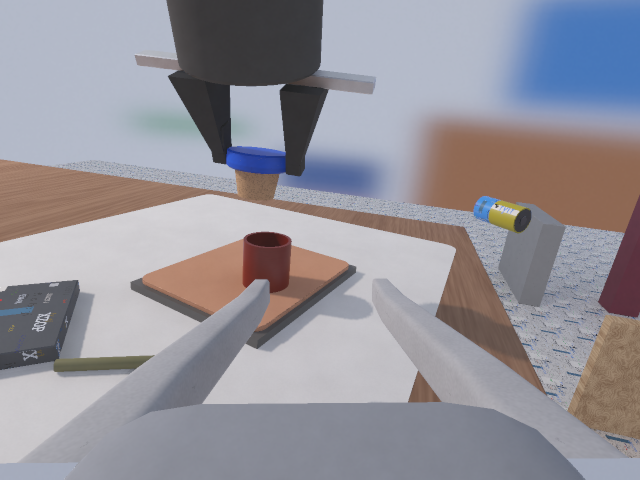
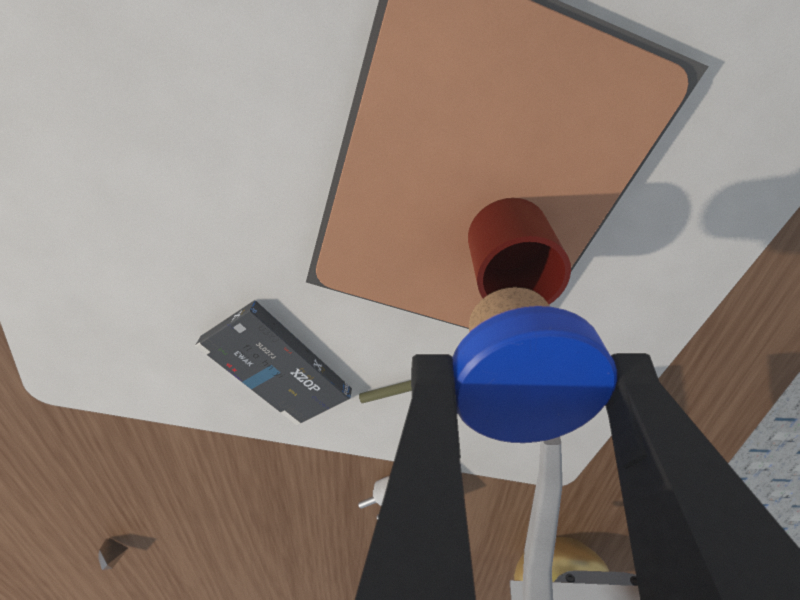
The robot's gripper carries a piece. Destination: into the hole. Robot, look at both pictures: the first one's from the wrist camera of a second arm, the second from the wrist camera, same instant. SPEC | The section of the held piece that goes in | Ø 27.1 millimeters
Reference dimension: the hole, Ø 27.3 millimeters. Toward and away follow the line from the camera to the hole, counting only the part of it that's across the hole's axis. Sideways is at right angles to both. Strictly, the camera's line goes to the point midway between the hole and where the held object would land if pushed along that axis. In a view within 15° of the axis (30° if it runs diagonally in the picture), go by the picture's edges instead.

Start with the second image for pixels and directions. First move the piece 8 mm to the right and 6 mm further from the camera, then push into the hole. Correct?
Yes. It's already straight, so go ahead.
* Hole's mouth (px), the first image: [267, 239]
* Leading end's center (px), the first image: [255, 195]
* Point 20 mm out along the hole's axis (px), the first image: [269, 209]
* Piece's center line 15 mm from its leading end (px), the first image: [257, 172]
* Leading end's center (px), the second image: [509, 320]
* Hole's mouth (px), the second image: [523, 277]
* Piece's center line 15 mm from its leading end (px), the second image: [521, 356]
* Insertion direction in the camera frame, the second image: [0.02, -0.58, 0.81]
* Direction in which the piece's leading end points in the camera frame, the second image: [-0.01, -0.58, 0.81]
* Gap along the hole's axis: 27 mm
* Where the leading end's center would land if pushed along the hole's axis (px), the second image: [494, 270]
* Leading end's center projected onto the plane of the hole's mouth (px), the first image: [254, 235]
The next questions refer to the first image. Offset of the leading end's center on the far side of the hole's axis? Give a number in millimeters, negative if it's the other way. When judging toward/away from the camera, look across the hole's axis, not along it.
6
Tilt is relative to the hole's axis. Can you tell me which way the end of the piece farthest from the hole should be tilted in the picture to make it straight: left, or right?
Left
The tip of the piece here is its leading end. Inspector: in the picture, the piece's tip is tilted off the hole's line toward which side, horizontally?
Left
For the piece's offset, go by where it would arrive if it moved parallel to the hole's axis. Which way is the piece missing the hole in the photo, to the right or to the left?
It's missing it to the left.
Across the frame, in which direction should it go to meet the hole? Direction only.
right
